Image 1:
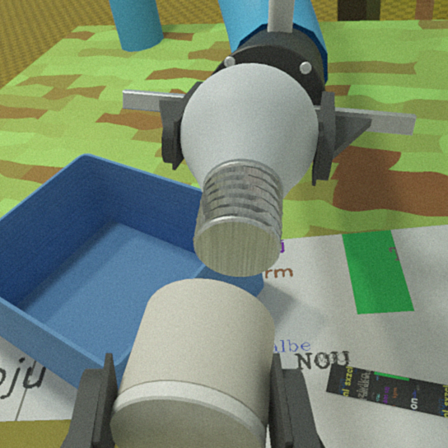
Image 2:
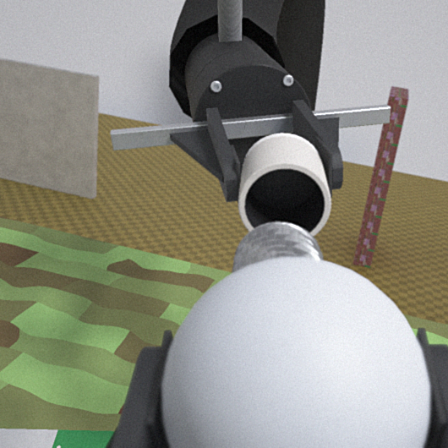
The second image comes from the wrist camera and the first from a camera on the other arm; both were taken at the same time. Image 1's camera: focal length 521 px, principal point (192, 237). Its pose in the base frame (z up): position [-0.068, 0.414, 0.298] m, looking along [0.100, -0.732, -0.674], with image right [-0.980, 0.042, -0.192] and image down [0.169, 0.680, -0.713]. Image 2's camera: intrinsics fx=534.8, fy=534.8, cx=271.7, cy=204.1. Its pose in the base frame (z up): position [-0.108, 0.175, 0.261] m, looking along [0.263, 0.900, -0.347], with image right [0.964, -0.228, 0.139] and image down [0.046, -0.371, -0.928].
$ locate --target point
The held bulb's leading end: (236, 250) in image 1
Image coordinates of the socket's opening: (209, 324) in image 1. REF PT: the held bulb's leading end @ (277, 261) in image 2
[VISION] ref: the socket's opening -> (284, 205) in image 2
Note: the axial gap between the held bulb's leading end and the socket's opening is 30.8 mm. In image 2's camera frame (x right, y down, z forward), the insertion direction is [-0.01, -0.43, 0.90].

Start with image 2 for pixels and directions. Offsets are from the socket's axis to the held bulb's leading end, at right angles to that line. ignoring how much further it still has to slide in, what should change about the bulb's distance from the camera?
make it closer
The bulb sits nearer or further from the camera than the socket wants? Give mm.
Further, 3 mm.
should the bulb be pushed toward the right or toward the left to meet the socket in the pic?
toward the right
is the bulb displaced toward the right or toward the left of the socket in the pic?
toward the left
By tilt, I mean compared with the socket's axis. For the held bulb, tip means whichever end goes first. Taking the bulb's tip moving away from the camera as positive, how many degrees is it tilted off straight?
7°
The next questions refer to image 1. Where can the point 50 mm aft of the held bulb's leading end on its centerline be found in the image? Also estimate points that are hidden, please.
(247, 145)
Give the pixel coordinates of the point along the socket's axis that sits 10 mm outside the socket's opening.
(215, 294)
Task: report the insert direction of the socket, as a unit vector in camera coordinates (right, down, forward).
[-0.18, 0.64, -0.75]
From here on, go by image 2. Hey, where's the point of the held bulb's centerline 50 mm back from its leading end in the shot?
(291, 368)
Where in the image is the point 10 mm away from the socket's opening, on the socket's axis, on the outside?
(285, 219)
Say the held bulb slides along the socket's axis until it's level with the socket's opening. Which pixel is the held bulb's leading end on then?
(275, 213)
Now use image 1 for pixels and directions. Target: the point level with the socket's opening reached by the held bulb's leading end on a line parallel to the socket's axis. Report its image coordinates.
(221, 333)
